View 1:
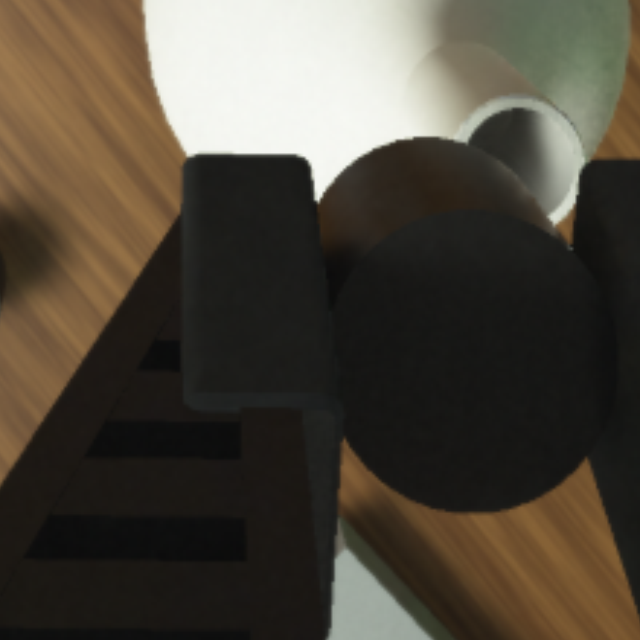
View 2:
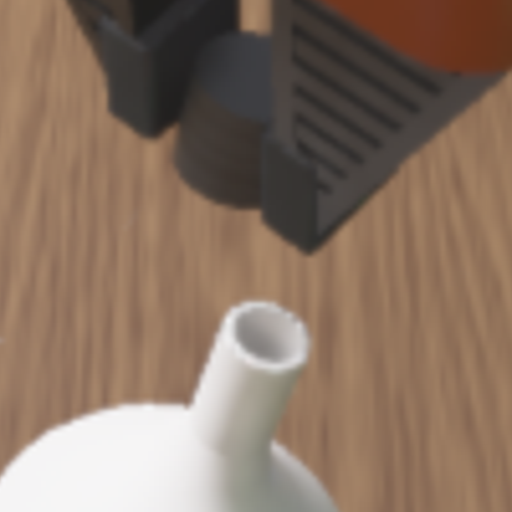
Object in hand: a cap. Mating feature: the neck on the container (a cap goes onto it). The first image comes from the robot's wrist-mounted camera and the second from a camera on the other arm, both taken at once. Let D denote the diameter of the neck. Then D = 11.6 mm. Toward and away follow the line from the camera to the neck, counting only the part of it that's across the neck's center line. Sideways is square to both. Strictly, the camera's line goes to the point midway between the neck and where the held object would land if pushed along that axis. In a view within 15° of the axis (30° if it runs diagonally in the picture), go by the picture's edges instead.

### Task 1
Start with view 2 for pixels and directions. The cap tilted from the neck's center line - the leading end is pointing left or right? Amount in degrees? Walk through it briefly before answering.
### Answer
Leading end at (237, 165)
10 mm back along its center line: (256, 103)
If it were straight, that would be at (258, 106)
The difference has a component of 3.0 px left
At about 8.33 px/mm, that's 3.0 / 8.33 = 0.4 mm
Its rear end leans asin(0.4 / 10) = 2° that way, so its leading end points right
Answer: Right, 2°
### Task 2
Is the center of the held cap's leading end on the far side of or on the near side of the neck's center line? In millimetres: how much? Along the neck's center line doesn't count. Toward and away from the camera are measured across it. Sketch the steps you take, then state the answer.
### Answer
View 2: leading end at (237, 165), neck at (267, 334)
View 1: leading end at (426, 263), neck at (518, 166)
Let g be the gap along the axis, d the offset away from view 2's camera, and s the offset to the right in view 2
s ≈ -11.0 mm
In view 2 it looks 18.2 mm out along the axis: 0.71 g + 0.71 d + 0.02 s = 18.2
In view 1 it looks 0.5 mm out along the axis: 0.4 g - 0.88 d + 0.26 s = 0.5
Solving: g = 20.5 mm, d = 5.5 mm
Answer: Far side, 5.5 mm
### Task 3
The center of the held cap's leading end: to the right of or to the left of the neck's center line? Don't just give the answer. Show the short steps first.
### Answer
Leading end at (237, 165), neck at (267, 334)
Gap along the axis ≈ 20.5 mm
Pushed straight on, it lands at (198, 277)
Its miss has a component of 85.2 px left
Scale that way ≈ 7.73 px/mm
Offset = 85.2 / 7.73 = 11.0 mm
Answer: Left
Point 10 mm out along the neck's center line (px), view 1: (556, 210)
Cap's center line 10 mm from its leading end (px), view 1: (456, 328)
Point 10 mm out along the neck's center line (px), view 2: (288, 282)
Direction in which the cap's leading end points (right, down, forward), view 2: [-0.12, 0.67, 0.73]
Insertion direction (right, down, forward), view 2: [-0.14, 0.64, 0.76]
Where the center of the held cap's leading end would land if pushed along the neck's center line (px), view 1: (371, 163)
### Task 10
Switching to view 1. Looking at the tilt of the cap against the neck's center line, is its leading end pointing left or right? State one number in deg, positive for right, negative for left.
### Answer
2
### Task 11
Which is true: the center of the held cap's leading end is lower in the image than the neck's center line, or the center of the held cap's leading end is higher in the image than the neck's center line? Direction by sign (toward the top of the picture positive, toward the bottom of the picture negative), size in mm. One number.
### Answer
0.5
